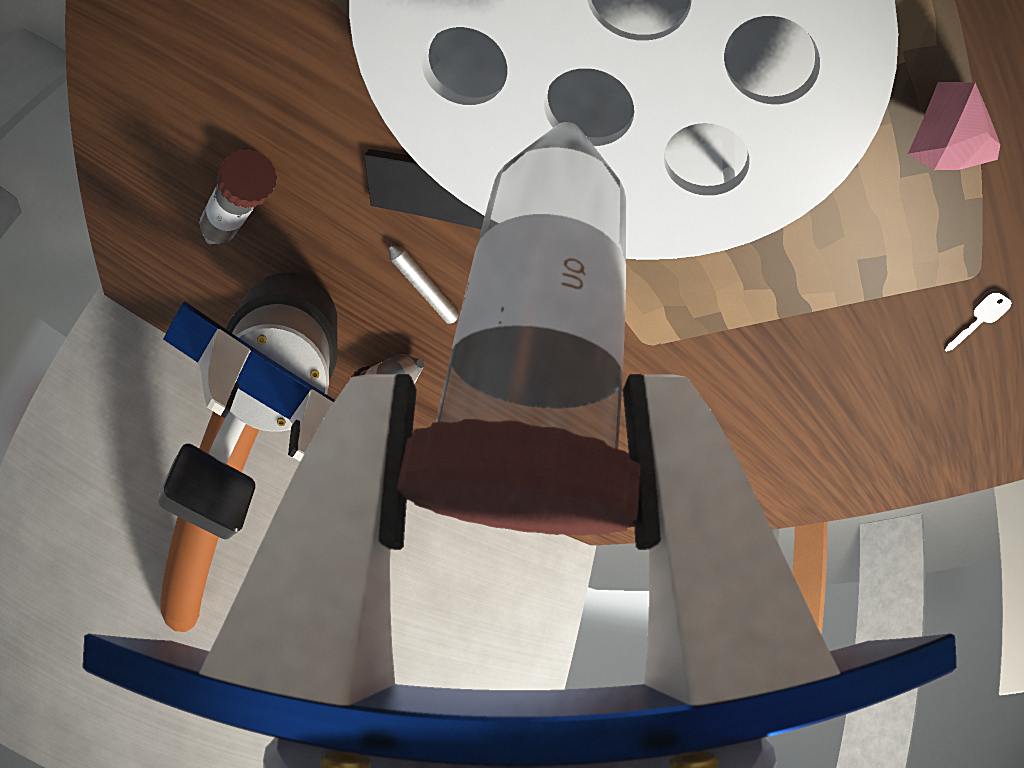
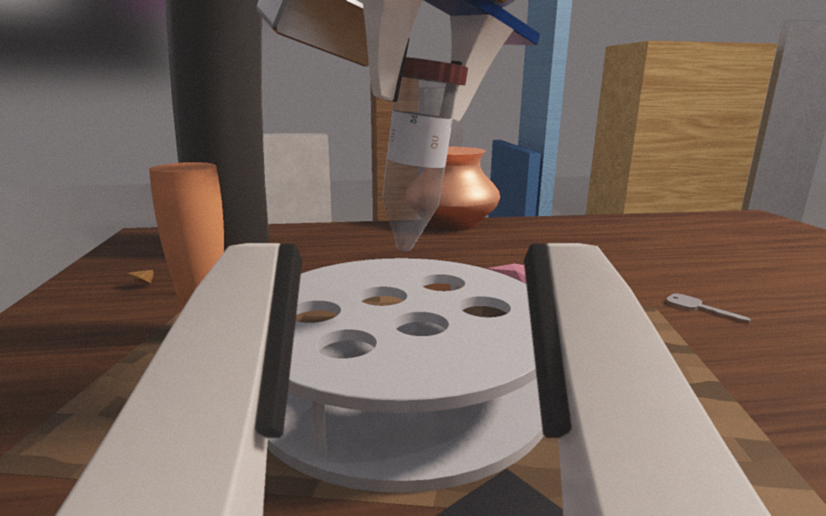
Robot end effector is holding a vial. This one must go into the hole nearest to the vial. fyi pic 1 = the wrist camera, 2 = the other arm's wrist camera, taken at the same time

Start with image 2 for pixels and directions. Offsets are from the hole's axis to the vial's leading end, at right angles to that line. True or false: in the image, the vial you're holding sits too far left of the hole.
True
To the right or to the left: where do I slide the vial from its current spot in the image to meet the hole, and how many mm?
To the right, 9 mm
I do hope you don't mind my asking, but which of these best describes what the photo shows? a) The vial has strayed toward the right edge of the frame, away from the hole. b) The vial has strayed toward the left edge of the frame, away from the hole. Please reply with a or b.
b
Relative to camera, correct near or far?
Near
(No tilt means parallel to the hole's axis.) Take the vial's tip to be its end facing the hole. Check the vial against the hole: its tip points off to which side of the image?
Left
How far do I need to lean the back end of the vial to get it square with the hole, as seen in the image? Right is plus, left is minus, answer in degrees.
-7°
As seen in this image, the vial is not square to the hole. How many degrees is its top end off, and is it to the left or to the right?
7 degrees, to the right
